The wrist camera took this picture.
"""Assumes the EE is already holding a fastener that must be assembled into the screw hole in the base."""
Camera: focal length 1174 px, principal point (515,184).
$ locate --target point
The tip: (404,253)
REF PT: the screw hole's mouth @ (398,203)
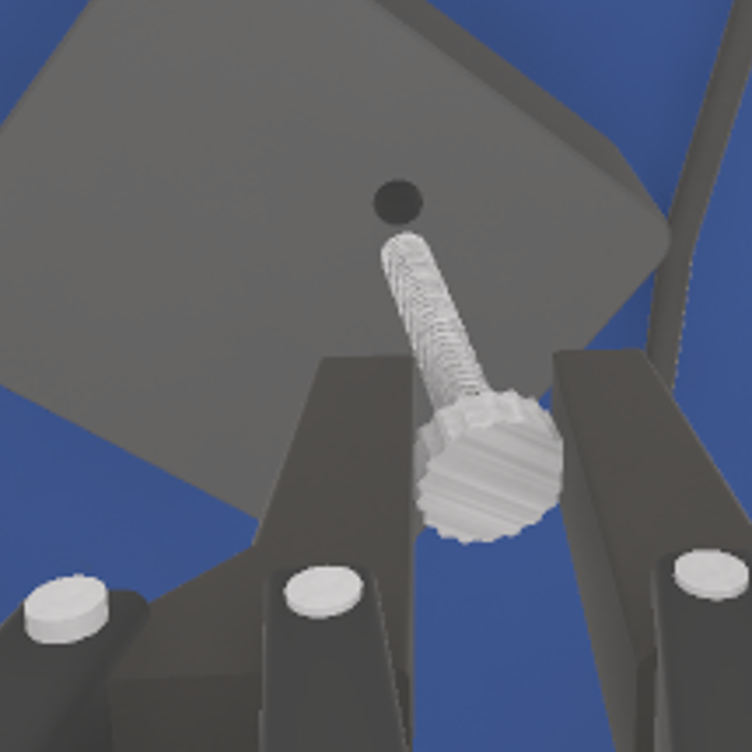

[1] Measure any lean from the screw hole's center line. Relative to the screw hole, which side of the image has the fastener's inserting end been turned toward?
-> Left
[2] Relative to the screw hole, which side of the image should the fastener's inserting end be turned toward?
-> Right
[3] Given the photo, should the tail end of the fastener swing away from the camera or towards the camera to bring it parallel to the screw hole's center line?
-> Towards
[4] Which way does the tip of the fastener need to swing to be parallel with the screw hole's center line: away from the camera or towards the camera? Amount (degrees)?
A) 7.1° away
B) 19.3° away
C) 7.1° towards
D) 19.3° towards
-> A
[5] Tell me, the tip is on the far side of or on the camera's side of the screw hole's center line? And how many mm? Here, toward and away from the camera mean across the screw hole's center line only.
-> Far side, 0.7 mm
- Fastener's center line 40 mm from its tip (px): (494,481)
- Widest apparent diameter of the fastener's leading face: 49 px
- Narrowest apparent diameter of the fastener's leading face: 40 px
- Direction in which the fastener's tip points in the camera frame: [-0.28, -0.47, 0.84]
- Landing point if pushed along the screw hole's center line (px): (396,207)
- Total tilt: 9.5°
